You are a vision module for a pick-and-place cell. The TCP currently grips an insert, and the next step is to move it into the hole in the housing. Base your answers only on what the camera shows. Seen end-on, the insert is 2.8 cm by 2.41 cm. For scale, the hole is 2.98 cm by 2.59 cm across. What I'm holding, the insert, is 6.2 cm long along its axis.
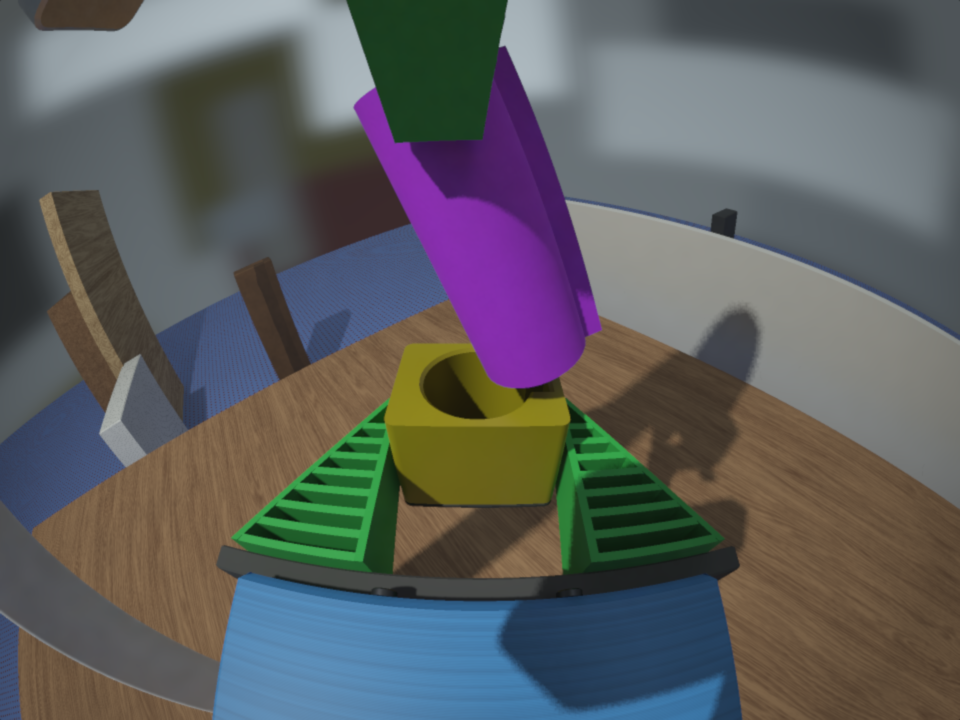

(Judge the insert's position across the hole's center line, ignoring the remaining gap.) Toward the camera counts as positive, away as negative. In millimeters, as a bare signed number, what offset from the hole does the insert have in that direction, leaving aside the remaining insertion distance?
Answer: -2.1
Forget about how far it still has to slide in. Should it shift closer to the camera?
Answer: Yes
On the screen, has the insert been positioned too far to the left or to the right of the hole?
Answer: It has been positioned too far to the right.
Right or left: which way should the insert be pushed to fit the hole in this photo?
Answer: It should be pushed to the left.
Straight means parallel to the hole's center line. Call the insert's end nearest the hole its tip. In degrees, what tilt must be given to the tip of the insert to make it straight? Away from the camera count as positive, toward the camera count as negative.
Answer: -3.5°
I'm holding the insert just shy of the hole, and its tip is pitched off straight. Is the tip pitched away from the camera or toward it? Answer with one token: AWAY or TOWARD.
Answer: AWAY
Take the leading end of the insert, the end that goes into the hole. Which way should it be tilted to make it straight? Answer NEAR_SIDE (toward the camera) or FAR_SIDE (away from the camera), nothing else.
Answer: NEAR_SIDE
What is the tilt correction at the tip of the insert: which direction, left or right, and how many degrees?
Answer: Left, 21.8°
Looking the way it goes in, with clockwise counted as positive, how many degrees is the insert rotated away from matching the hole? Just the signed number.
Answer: -9.0
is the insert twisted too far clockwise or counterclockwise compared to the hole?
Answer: counterclockwise
